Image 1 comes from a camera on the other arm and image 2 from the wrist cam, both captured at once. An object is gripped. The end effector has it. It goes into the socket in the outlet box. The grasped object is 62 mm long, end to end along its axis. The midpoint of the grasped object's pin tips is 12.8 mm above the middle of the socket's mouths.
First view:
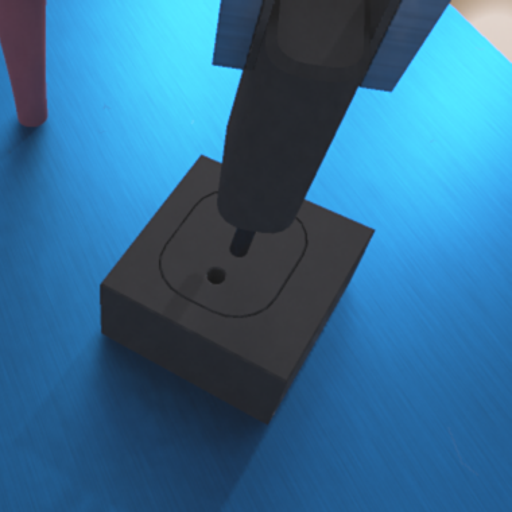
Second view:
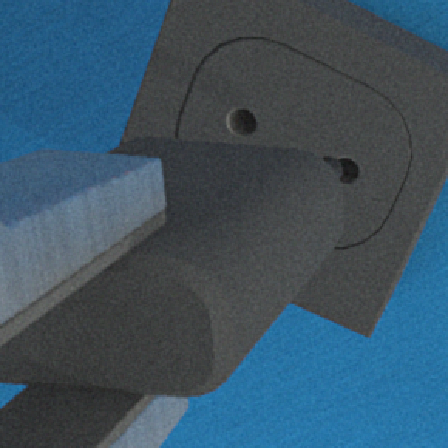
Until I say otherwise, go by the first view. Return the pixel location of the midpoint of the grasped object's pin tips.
(241, 218)
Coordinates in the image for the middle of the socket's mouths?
(233, 250)
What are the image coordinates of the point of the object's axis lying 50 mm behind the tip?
(301, 56)
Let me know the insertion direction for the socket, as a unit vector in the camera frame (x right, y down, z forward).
[0.04, 0.52, 0.85]
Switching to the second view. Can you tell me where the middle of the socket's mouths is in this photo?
(294, 147)
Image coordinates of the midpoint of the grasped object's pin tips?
(272, 163)
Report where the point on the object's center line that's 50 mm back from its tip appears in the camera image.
(122, 283)
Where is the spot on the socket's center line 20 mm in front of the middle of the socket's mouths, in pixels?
(259, 172)
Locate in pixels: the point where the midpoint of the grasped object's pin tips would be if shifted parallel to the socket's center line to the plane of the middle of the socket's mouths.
(293, 147)
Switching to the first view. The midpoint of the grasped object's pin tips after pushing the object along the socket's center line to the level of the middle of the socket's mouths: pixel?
(234, 250)
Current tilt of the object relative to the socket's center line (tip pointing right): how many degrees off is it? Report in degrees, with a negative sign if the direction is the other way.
-4
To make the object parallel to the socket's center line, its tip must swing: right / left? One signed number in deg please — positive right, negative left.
4
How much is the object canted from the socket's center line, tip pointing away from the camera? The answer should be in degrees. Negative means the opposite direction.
3
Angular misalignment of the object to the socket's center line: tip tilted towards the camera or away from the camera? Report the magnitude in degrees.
Away, 3°
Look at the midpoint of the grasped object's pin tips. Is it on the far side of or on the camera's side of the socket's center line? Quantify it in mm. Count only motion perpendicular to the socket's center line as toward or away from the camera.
0.0 mm
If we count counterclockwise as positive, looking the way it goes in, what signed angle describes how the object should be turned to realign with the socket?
-23°
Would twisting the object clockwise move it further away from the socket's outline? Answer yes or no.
No
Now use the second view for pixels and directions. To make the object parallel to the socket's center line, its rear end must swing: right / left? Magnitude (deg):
Right, 4°
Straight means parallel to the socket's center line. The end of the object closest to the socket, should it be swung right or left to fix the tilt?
It should be swung left.
